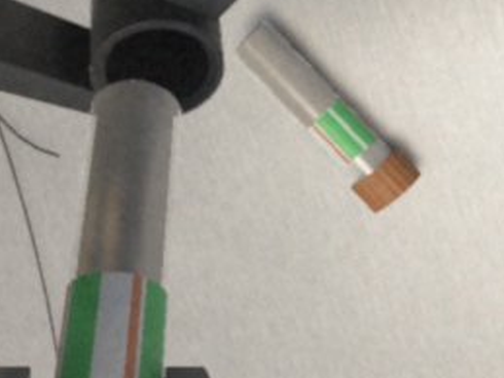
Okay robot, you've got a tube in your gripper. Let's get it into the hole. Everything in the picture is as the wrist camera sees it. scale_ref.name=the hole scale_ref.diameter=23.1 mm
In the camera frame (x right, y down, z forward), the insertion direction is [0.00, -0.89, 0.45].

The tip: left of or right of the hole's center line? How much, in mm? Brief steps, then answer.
Tip at (136, 109), hole at (157, 75)
Gap along the axis ≈ 6.4 mm
Pushed straight in, it lands at (135, 86)
Its miss has a component of 22.0 px left
Scale that way ≈ 4.54 px/mm
Offset = 22.0 / 4.54 = 4.8 mm
Answer: 4.8 mm left

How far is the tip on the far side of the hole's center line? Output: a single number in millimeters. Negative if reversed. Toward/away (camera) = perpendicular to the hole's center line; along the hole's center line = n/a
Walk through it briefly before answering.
Tip at (136, 109), hole at (157, 75)
Gap along the axis ≈ 6.4 mm
Pushed straight in, it lands at (135, 86)
Its miss has a component of 10.0 px farther from the camera
Scale that way ≈ 3.3 px/mm
Offset = 10.0 / 3.3 = 3.0 mm
Answer: 3.0

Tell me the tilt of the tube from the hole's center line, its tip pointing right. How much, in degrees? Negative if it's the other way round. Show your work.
Tip at (136, 109)
50 mm back along its center line: (114, 317)
If it were straight, that would be at (141, 315)
The difference has a component of 26.5 px left
At about 5.34 px/mm, that's 26.5 / 5.34 = 5.0 mm
Its tail end leans asin(5.0 / 50) = 6° that way, so its tip points right
Answer: 6

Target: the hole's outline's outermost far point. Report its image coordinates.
(157, 111)

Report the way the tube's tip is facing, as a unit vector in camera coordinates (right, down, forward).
[0.10, -0.90, 0.43]

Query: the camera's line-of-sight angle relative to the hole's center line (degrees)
46
